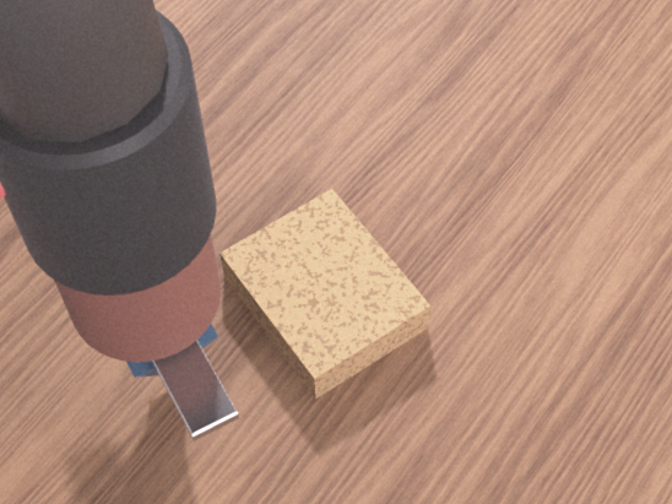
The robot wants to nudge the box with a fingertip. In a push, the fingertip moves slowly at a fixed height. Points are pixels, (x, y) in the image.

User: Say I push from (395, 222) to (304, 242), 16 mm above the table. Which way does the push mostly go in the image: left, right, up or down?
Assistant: left

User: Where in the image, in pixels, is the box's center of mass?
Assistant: (324, 290)

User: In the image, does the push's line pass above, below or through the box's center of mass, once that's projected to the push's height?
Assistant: Above it

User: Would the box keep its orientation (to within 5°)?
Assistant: No
